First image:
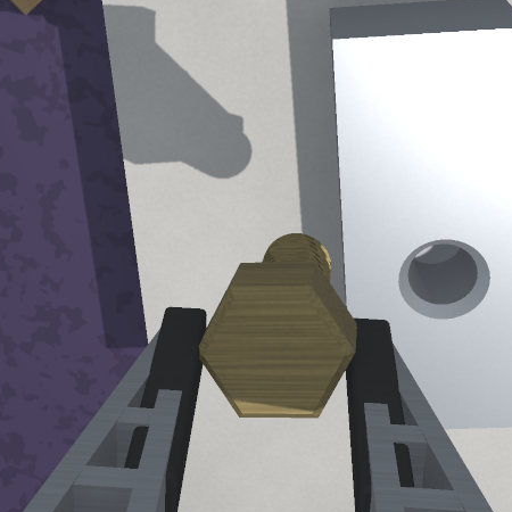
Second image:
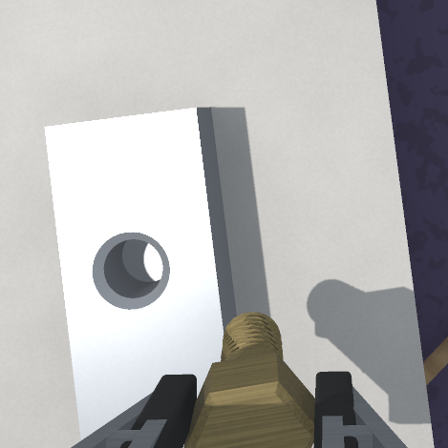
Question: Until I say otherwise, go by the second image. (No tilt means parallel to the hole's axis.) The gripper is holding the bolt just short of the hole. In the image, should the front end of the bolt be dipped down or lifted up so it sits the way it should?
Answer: down
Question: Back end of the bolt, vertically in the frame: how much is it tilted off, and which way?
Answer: 10°, down
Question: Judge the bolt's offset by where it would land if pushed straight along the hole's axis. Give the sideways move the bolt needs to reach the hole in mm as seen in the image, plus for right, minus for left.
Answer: -28.5 mm
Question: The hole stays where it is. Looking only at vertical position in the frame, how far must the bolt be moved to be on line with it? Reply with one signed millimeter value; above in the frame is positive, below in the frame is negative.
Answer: +10.2 mm
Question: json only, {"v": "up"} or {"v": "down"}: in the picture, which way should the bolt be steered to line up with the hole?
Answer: {"v": "up"}
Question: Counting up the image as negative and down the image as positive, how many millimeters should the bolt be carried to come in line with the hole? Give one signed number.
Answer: -10.2 mm
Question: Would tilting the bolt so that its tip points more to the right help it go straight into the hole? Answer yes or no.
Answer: yes
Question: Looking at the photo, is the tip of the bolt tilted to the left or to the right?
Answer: To the left.
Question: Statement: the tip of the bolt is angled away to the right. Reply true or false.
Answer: false
